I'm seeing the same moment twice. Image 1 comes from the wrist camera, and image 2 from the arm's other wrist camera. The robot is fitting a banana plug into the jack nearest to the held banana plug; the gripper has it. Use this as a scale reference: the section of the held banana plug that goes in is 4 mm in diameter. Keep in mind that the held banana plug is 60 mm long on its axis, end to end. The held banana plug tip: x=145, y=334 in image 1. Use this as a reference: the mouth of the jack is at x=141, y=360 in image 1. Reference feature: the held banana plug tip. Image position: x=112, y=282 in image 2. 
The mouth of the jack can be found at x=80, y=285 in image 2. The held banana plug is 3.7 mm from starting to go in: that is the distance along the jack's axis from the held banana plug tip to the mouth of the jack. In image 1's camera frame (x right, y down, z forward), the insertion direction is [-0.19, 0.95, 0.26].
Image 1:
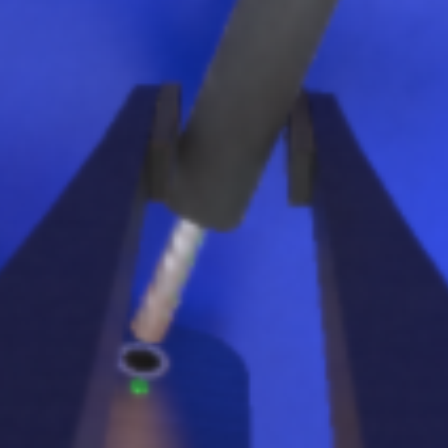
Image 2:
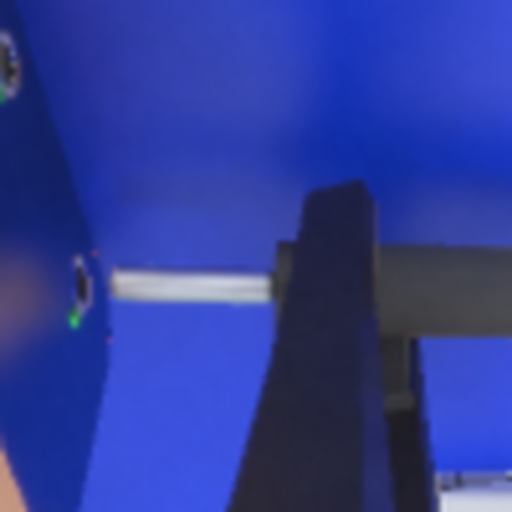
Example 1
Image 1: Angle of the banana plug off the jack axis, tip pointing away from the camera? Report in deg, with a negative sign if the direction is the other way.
-1
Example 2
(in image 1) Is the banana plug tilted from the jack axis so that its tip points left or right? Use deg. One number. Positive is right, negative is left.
-11
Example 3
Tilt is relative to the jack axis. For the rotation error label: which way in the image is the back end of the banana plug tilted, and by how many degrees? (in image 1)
Right, 11°
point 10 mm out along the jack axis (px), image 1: x=155, y=287
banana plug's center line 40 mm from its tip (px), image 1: x=272, y=35
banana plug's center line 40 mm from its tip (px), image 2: x=470, y=291
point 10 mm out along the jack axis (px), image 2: x=168, y=274
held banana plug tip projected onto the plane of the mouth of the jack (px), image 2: x=79, y=285
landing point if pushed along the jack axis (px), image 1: x=140, y=361
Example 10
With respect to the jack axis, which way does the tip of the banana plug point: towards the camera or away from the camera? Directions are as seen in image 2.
towards
